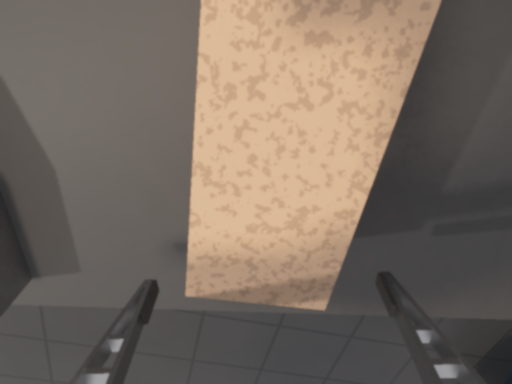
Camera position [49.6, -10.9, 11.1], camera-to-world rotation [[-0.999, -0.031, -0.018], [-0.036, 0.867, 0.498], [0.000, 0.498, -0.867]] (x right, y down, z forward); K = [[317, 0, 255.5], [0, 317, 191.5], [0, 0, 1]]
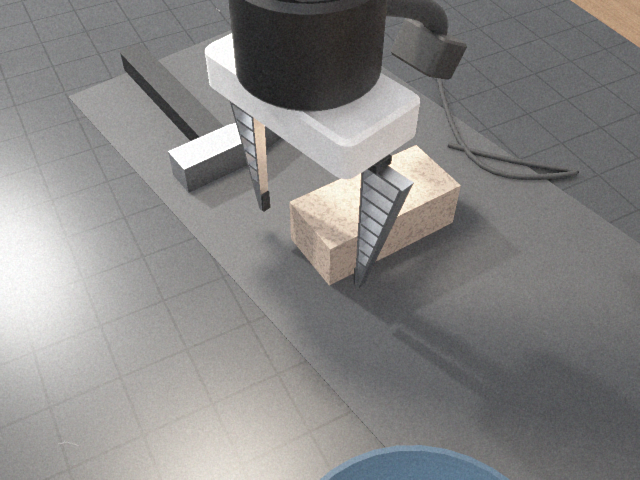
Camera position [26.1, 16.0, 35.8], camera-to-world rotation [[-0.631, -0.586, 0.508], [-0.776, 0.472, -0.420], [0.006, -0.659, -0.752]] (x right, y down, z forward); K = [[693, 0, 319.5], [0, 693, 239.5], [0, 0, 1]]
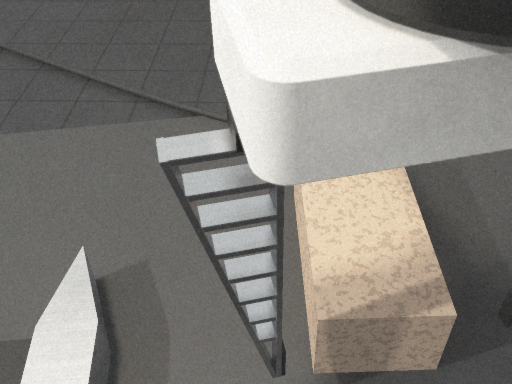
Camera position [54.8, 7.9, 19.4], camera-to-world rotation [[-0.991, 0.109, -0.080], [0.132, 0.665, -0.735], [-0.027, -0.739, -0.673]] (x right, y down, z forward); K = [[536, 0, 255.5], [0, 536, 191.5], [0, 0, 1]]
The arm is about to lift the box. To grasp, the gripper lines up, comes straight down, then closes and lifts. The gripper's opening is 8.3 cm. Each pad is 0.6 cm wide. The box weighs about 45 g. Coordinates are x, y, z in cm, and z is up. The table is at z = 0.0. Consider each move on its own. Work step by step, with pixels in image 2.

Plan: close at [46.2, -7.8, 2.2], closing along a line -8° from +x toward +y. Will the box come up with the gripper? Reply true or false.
Open fingertips: [369, 188] and [443, 269]
Their height above the table: 2.2 cm
Way in: a finger hits the box at [366, 174].
Answer: false

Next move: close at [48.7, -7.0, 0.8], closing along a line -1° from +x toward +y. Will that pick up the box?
Open fingertips: [330, 190] and [410, 261]
Their height above the table: 0.8 cm
Way in: clear.
The fingers overlap it by 2.8 cm from their tips.
Width at the pads: 4.8 cm
Once gripped, the pads press on it about 5° from head-on.
Weight: about 45 g
Center of mass: [374, 212], 0.4 cm horizontally from the middle of where it's gripped
The pads can hold that.
Answer: Yes

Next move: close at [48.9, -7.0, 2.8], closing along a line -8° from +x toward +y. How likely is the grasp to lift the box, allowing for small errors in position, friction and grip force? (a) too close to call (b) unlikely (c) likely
Open fingertips: [336, 166] and [405, 243]
Their height above the table: 2.8 cm
Way in: clear.
The fingers overlap it by 0.8 cm from their tips.
Width at the pads: 4.7 cm
Once gripped, the pads press on it head-on.
Weight: about 45 g
Center of mass: [374, 212], 0.4 cm horizontally from the middle of where it's gripped
The pads can hold that.
Answer: c

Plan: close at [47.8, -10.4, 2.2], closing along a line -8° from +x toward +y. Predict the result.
Open fingertips: [381, 160] and [454, 234]
Their height above the table: 2.2 cm
Way in: clear.
The fingers overlap it by 1.4 cm from their tips.
Width at the pads: 4.7 cm
Once gripped, the pads press on it head-on.
Weight: about 45 g
Center of mass: [374, 212], 3.1 cm horizontally from the middle of where it's gripped
The pads can hold that.
Answer: It's held firmly, and lifts cleanly.

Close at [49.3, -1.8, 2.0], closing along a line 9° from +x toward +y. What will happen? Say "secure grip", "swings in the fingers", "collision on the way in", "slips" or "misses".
Open fingertips: [259, 212] and [353, 278]
Their height above the table: 2.0 cm
Way in: clear.
The fingers overlap it by 1.6 cm from their tips.
They meet a corner or a slope.
That's too steep for friction to hold.
Answer: slips

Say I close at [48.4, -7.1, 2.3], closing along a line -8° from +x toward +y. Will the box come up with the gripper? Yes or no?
Open fingertips: [341, 174] and [411, 251]
Their height above the table: 2.3 cm
Way in: clear.
The fingers overlap it by 1.3 cm from their tips.
Width at the pads: 4.7 cm
Once gripped, the pads press on it head-on.
Weight: about 45 g
Center of mass: [374, 212], 0.3 cm horizontally from the middle of where it's gripped
The pads can hold that.
Answer: Yes
